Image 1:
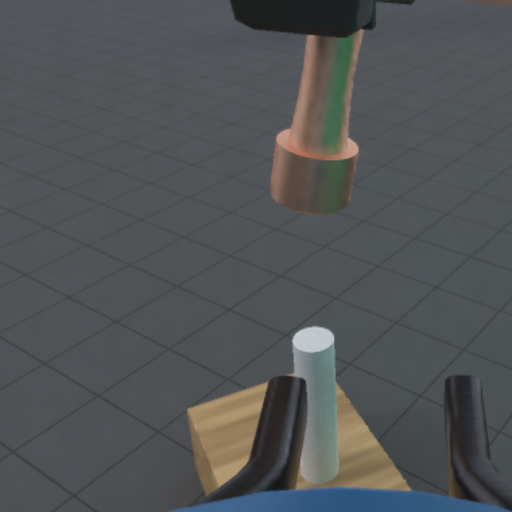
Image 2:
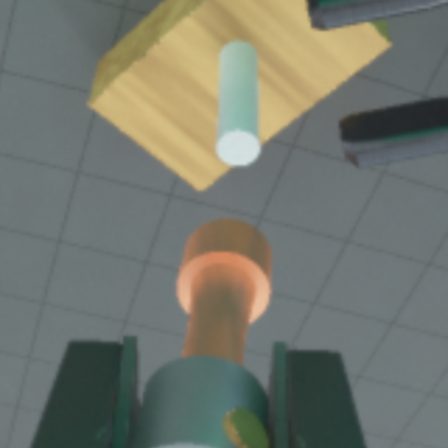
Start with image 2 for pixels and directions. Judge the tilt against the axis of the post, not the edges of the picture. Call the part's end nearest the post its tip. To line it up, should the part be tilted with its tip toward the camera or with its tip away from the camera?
Tilt it 9° with its tip toward the camera.

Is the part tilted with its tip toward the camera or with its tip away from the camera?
It's tilted 9° with its tip away from the camera.

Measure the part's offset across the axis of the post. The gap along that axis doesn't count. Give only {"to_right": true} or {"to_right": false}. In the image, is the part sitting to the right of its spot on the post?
{"to_right": false}

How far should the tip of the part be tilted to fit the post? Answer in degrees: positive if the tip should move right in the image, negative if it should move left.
-4°

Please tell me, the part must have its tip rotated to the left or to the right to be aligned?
To the left.
